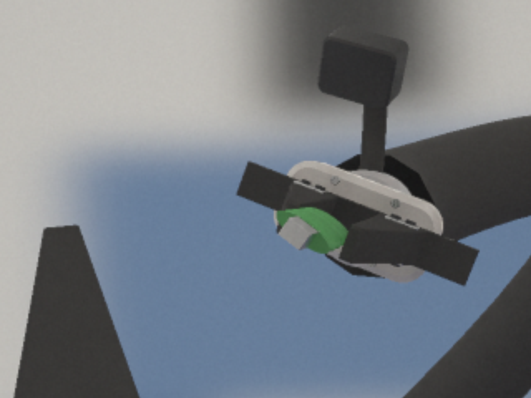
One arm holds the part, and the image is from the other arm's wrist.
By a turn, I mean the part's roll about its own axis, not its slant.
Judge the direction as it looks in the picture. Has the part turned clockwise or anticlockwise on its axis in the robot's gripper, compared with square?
Clockwise

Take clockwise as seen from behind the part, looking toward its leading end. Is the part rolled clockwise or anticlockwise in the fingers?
Anticlockwise

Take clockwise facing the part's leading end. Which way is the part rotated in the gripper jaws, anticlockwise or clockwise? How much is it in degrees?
Clockwise, 15°

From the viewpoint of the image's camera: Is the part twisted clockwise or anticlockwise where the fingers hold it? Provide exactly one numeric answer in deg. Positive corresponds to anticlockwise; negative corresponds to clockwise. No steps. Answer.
-15
